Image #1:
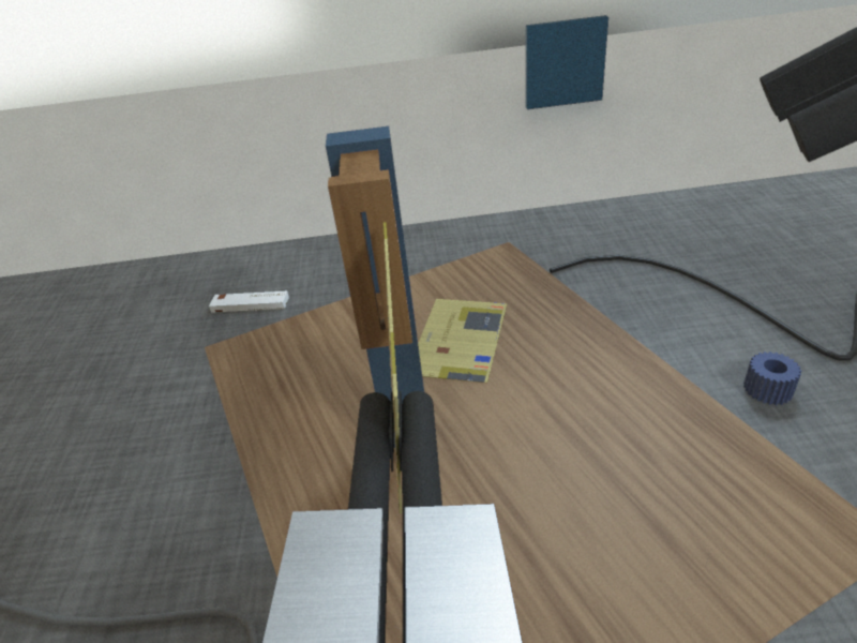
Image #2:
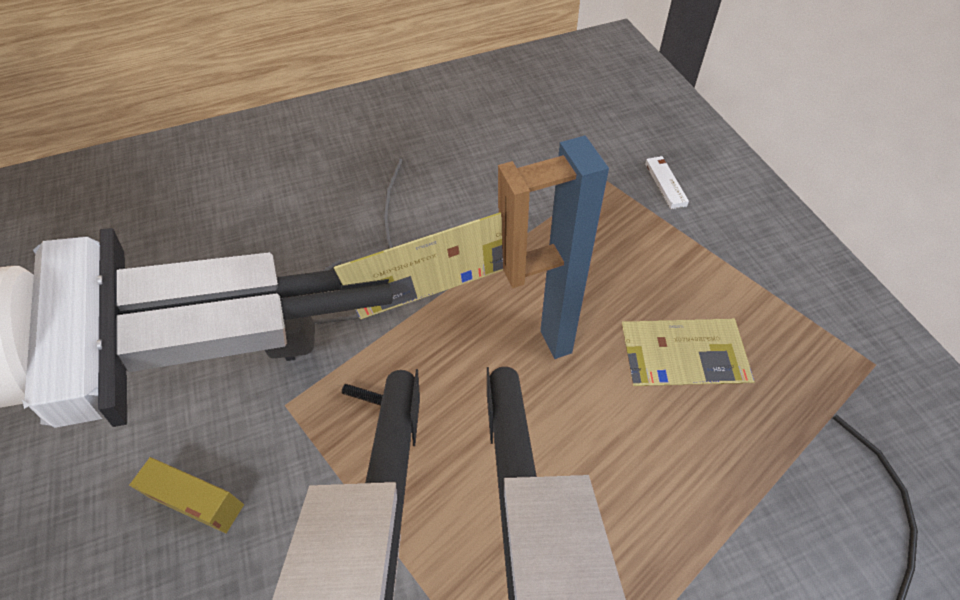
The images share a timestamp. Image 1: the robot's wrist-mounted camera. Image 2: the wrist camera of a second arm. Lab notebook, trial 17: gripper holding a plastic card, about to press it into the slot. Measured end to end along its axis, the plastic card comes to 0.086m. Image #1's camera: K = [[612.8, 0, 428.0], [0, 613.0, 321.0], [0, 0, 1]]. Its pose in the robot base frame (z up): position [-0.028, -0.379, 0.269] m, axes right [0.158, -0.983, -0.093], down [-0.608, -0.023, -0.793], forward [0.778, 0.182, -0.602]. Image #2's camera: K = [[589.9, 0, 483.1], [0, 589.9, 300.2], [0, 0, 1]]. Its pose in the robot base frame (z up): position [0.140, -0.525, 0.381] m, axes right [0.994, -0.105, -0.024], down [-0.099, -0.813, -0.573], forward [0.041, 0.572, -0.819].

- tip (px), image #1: (387, 281)
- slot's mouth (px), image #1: (373, 275)
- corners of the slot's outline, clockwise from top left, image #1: (359, 212), (365, 211), (386, 329), (380, 330)
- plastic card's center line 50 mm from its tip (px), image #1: (392, 371)
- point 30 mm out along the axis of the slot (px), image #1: (375, 320)
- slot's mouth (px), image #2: (505, 233)
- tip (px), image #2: (502, 243)
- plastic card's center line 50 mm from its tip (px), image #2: (413, 273)
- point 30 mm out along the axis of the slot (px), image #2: (453, 248)
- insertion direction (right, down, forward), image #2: [0.94, -0.30, 0.18]
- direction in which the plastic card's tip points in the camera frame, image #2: [0.94, -0.33, 0.13]
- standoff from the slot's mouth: 4.0 mm
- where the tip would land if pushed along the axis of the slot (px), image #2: (508, 241)
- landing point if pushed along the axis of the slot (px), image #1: (387, 276)

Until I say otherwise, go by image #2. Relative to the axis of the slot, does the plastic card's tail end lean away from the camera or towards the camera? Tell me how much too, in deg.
away, 3°

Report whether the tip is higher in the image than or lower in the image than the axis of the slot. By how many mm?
lower, 4.8 mm

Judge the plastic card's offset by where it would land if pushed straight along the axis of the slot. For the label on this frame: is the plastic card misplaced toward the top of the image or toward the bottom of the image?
Bottom

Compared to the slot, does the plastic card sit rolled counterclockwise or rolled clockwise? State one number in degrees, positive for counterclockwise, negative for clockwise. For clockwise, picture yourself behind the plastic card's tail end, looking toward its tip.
-5

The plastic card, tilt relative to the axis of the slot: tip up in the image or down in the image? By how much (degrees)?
up, 2°

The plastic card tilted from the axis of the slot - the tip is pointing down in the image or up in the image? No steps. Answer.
up

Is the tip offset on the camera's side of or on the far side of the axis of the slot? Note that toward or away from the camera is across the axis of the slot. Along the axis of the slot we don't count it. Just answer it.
camera's side

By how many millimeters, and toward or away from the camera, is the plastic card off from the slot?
2.1 mm toward the camera.
